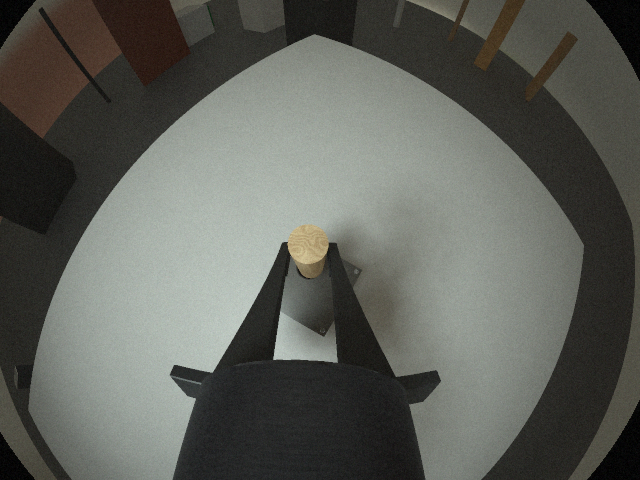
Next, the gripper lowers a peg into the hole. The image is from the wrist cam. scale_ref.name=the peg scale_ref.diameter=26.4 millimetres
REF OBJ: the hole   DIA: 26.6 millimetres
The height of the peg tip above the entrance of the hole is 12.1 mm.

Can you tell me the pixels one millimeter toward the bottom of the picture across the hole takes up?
0.9
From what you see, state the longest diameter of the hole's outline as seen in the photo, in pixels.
24 px
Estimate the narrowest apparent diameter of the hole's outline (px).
23 px
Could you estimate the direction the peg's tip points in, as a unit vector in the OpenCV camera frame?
[0.02, 0.25, 0.97]
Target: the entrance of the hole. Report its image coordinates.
(308, 266)
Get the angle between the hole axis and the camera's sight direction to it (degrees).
8°
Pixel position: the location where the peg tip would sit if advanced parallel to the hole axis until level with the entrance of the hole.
(311, 267)
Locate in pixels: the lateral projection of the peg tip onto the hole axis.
(308, 265)
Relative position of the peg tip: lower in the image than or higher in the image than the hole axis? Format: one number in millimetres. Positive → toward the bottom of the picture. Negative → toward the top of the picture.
1
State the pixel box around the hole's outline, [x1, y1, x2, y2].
[297, 255, 320, 278]
